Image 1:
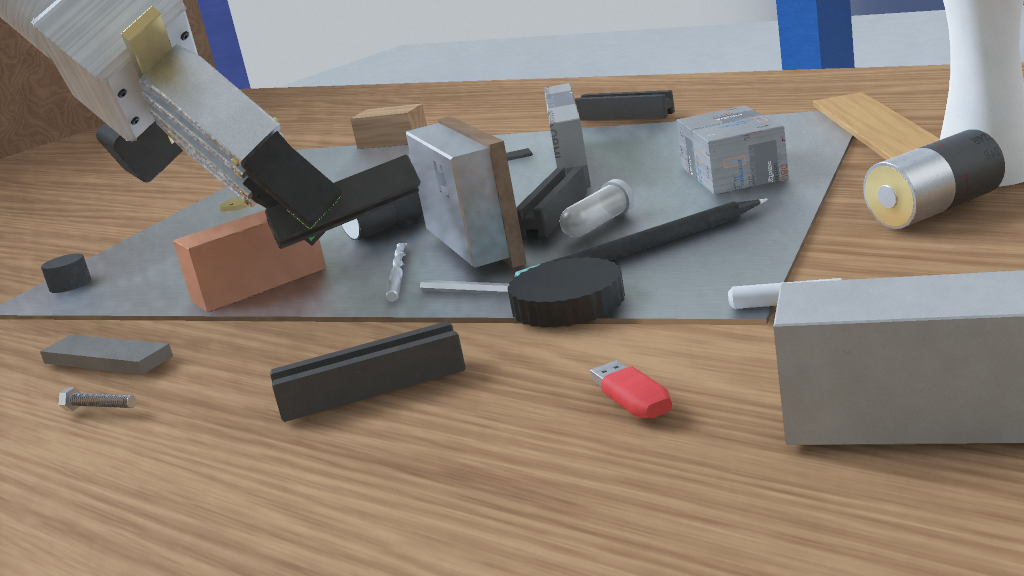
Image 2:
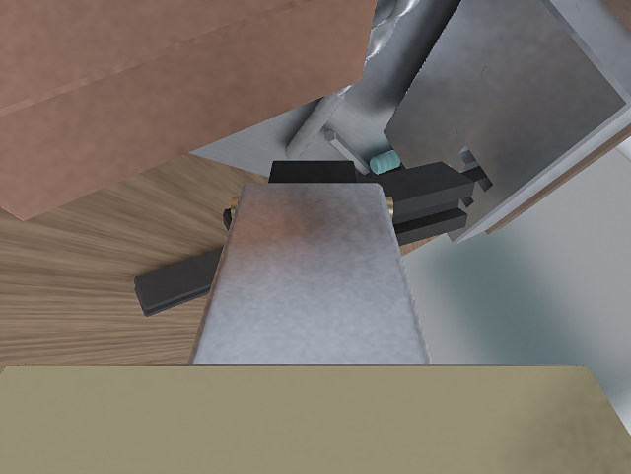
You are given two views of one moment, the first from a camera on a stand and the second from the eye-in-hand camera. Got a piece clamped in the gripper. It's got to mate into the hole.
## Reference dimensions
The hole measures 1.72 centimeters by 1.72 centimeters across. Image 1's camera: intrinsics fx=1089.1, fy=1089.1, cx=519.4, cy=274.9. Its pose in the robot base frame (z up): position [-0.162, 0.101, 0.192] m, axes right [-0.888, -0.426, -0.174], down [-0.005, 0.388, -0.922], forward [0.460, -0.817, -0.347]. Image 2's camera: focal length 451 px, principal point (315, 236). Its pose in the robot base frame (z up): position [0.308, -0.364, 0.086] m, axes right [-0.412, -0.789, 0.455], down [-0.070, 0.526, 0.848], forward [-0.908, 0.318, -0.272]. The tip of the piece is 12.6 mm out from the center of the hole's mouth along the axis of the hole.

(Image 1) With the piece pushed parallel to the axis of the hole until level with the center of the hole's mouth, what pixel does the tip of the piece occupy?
(436, 167)
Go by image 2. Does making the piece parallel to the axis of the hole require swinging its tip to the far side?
yes
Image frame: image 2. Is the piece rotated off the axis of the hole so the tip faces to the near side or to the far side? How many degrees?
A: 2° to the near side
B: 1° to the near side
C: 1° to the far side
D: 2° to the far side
A
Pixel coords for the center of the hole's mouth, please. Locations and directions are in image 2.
(466, 177)
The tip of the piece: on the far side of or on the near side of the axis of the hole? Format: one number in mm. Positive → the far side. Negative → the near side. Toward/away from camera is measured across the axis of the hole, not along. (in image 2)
-6.1
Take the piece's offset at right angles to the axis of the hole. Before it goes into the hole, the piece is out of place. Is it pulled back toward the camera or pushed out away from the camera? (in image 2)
Pulled back
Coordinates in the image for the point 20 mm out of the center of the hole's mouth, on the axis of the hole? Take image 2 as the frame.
(424, 194)
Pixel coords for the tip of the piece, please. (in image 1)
(413, 173)
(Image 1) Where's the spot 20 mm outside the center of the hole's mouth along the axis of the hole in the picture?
(404, 188)
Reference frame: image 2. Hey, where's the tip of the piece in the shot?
(455, 193)
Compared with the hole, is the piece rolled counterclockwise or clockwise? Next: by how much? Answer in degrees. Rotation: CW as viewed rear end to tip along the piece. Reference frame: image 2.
33° counterclockwise
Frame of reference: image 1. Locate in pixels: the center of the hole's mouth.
(440, 178)
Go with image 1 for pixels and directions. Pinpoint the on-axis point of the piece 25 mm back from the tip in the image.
(369, 191)
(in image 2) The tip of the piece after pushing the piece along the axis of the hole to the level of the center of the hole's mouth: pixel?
(481, 182)
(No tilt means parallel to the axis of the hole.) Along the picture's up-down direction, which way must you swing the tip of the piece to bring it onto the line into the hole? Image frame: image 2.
Upward
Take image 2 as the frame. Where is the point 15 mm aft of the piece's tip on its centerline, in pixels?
(419, 202)
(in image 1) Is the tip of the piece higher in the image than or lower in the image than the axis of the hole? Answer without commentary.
higher
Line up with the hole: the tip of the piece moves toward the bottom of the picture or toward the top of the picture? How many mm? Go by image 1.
6.3 mm down
